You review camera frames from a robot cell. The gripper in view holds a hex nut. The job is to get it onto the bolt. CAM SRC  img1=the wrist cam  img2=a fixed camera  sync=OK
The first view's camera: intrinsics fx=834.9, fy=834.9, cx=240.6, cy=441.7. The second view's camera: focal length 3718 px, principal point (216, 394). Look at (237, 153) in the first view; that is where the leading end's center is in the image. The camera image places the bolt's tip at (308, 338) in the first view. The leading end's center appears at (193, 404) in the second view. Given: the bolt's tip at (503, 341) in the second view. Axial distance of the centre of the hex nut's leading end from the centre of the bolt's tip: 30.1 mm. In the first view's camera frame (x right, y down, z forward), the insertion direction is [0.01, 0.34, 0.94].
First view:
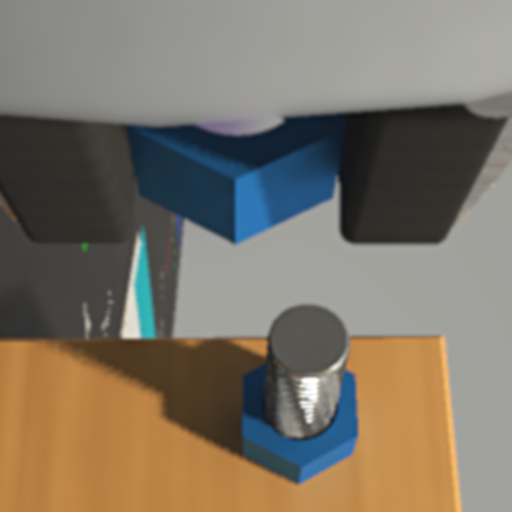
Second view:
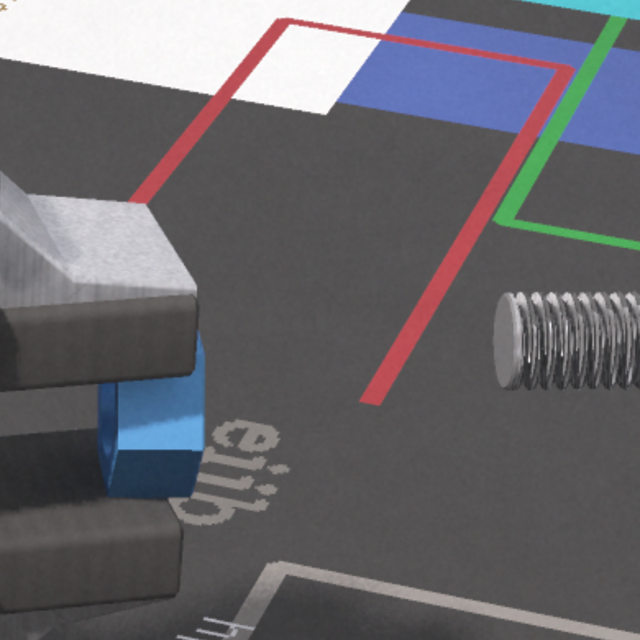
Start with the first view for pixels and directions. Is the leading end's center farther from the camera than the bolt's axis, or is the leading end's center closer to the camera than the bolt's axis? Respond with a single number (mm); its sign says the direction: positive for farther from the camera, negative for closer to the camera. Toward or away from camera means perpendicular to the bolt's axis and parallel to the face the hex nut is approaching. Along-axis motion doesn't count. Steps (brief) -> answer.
The first view: leading end at (237, 153), bolt at (308, 338)
The second view: leading end at (193, 404), bolt at (503, 341)
Let g be the gap along the axis, d the offset away from the first view's camera, and s the offset to the right in the first view
s ≈ -8.0 mm
In the first view it looks 14.7 mm out along the axis: 0.46 g + 0.89 d + 0.08 s = 14.7
In the second view it looks 30.6 mm out along the axis: 0.97 g + 0.19 d - 0.11 s = 30.6
Solving: g = 30.3 mm, d = 1.6 mm
=> 1.6
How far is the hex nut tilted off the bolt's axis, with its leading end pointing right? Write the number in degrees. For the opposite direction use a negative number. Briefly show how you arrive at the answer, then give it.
Leading end at (237, 153)
10 mm back along its center line: (236, 61)
If it were straight, that would be at (234, 62)
The difference has a component of 2.2 px right
At about 13.62 px/mm, that's 2.2 / 13.62 = 0.2 mm
Its rear end leans asin(0.2 / 10) = 1° that way, so its leading end points left
=> -1
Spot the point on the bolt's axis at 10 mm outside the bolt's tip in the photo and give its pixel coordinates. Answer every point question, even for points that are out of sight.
(314, 295)
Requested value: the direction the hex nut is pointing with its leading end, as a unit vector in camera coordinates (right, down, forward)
[0.00, 0.34, 0.94]
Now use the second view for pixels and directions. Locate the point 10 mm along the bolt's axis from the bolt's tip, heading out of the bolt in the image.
(403, 341)
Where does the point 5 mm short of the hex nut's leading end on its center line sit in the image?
(143, 403)
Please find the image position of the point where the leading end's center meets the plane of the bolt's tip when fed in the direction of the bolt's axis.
(491, 402)
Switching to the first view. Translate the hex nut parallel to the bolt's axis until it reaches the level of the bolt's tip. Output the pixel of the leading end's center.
(241, 322)
